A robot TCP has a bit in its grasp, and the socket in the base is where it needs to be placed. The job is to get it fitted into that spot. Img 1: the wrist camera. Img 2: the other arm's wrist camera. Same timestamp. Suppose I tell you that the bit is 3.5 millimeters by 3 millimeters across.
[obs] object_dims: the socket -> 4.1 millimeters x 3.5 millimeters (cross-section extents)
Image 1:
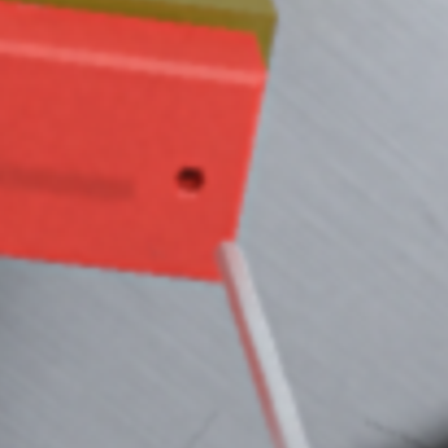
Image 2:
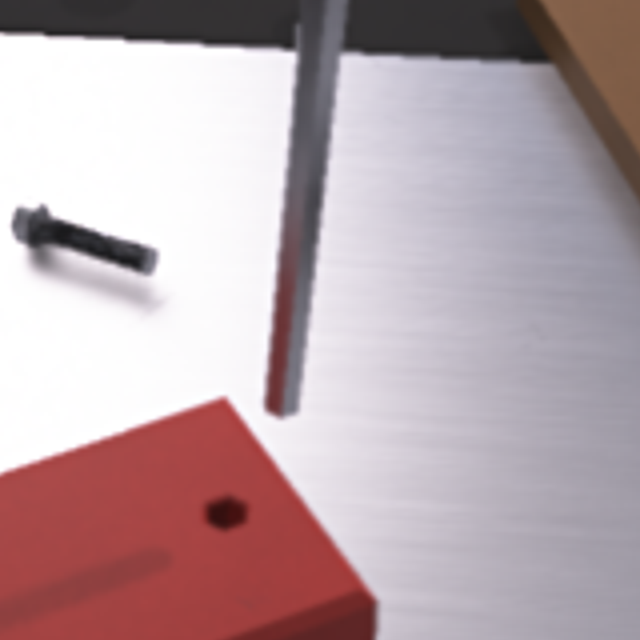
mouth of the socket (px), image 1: [189, 181]
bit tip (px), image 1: [227, 252]
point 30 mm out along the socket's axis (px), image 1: [211, 299]
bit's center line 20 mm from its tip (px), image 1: [257, 344]
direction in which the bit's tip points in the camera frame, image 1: [-0.06, -0.37, 0.93]
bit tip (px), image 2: [280, 408]
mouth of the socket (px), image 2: [225, 512]
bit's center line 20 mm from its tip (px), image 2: [302, 207]
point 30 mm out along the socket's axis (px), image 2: [218, 235]
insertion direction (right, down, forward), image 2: [0.02, 0.65, 0.76]
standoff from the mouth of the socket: 12.9 mm
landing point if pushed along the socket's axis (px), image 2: [280, 517]
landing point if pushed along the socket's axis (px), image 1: [217, 204]
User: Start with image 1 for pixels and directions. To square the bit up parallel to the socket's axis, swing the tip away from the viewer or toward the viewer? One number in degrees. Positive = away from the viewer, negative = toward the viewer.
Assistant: 3
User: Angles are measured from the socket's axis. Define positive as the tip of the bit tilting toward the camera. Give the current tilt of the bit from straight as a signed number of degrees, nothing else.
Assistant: 3
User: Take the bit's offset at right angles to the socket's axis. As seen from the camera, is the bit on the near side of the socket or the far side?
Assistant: far
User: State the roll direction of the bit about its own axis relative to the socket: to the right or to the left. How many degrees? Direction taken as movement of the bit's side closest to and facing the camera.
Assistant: Unclear from this view: somewhere between 16 degrees left and 12 degrees right. A closer look or another angle would help.
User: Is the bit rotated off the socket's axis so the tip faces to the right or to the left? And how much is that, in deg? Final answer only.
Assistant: left, 3 degrees
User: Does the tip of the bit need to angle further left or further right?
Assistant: Further right
